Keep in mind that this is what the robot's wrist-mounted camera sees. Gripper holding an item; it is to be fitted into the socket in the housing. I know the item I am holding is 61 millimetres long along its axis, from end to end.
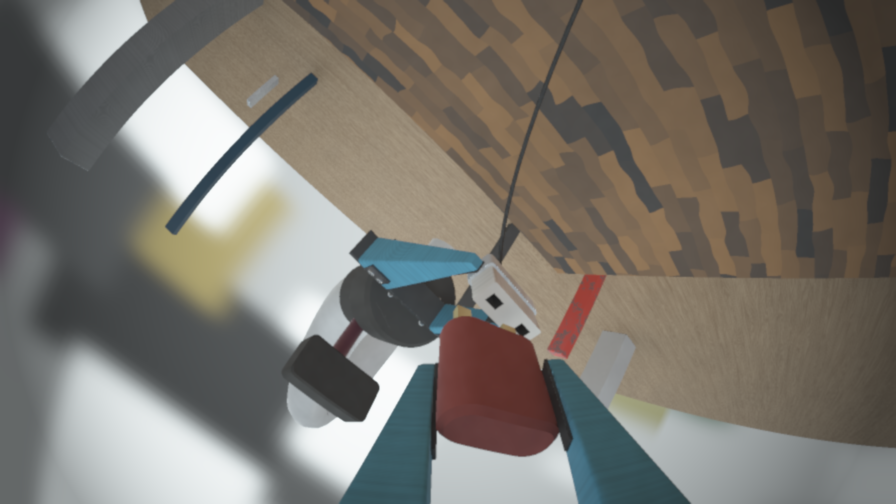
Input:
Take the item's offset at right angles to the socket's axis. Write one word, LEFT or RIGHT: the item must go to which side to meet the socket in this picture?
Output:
RIGHT

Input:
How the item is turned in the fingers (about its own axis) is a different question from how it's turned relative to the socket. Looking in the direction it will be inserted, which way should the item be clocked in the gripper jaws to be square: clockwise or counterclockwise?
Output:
Counterclockwise

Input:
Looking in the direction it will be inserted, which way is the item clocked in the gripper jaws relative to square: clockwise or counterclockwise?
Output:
Clockwise

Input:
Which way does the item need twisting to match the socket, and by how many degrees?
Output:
Clockwise, 23°

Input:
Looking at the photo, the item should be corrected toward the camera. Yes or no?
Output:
No
